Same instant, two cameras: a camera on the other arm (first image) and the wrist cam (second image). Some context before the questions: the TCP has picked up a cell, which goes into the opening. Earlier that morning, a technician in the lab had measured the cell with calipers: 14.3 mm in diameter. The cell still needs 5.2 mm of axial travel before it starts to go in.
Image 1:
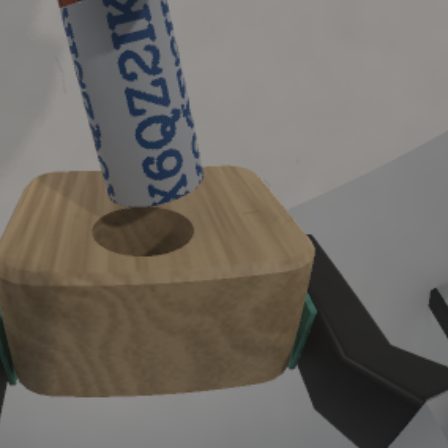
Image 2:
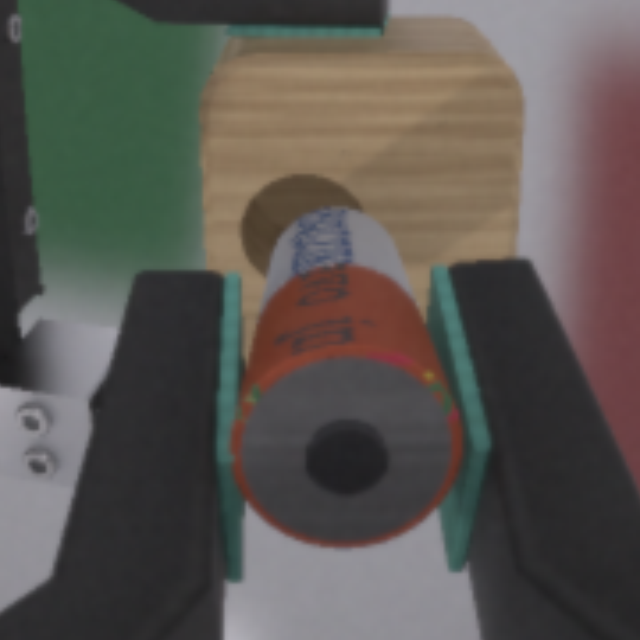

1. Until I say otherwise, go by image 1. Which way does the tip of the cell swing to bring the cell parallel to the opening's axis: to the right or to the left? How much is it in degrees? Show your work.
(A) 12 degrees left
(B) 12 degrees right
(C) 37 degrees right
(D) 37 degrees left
Tip at [156, 185]
20 mm back along its center line: [124, 52]
If it were straight, that would be at [155, 48]
The difference has a component of 30.4 px to the left
At about 7.36 px/mm, that's 30.4 / 7.36 = 4.1 mm
Its rear end leans asin(4.1 / 20) = 12° that way, so its tip points to the right
Answer: A

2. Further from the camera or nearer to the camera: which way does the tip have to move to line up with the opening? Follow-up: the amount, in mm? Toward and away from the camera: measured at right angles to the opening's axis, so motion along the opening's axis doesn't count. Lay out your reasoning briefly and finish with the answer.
Image 1: tip at [156, 185], opening at [143, 229]
Image 2: tip at [335, 269], opening at [304, 233]
Let g be the gap along the axis, d the offset away from image 1's camera, and s the offset to the right in image 1
s ≈ 1.9 mm
In image 1 it looks 6.3 mm out along the axis: 0.87 g + 0.49 d - 0.01 s = 6.3
In image 2 it looks 3.7 mm across the axis (right is positive): 1.0 d - 0.01 s = 3.7
Solving: g = 5.2 mm, d = 3.7 mm
Answer: 3.7 mm nearer
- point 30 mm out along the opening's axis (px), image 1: [139, 13]
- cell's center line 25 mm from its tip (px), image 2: [339, 335]
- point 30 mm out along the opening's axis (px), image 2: [294, 366]
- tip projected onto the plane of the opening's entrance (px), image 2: [334, 250]
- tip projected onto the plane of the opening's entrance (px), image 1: [156, 217]
